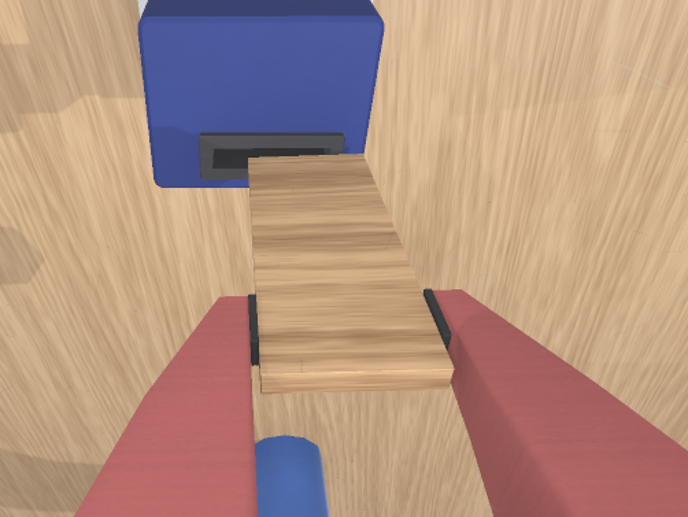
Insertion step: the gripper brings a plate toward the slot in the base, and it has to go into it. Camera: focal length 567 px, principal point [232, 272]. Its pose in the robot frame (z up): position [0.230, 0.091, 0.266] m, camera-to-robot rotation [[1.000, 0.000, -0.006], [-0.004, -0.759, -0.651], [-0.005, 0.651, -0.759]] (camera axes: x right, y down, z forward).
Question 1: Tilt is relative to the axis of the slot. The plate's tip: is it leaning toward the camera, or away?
away

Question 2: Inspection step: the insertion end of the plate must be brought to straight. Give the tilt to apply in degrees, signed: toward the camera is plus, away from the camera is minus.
3.1°

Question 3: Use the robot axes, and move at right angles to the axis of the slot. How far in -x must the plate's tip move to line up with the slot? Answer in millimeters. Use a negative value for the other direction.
10

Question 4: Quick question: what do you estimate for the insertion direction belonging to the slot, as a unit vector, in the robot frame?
[0.00, 0.00, -1.00]

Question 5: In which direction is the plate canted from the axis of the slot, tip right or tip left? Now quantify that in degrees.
left, 1.1°

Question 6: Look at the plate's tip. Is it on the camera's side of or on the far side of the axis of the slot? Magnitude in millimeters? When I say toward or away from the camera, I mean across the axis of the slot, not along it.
far side, 2 mm

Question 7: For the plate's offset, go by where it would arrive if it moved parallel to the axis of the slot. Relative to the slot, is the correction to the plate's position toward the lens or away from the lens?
Toward the lens

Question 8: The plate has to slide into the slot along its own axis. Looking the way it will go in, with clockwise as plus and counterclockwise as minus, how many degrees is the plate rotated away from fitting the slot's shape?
-1.8°

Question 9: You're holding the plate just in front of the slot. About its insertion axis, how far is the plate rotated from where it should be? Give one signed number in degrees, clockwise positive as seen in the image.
-1.8°

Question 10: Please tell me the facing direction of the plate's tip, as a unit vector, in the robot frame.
[-0.01, -0.06, -1.00]

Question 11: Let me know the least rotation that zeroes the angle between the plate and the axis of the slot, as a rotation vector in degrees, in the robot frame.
[3, -1, 0]
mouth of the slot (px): [270, 158]
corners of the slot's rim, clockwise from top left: [211, 148], [331, 148], [328, 168], [212, 168]
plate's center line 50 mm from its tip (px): [327, 258]
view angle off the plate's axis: 27.4°
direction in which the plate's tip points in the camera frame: [0.00, -0.61, 0.80]
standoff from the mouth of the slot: 3 mm
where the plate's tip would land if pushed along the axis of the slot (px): [304, 159]
